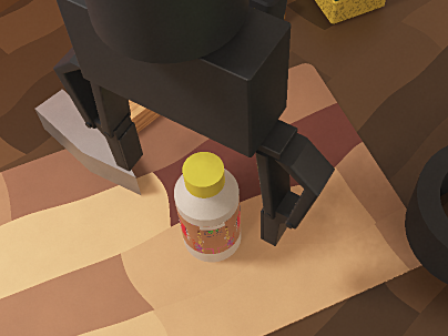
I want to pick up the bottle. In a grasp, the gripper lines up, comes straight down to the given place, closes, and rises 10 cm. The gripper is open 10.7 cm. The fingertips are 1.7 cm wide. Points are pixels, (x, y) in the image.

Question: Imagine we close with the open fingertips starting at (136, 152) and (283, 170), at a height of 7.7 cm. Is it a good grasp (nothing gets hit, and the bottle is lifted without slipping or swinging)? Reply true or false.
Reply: false
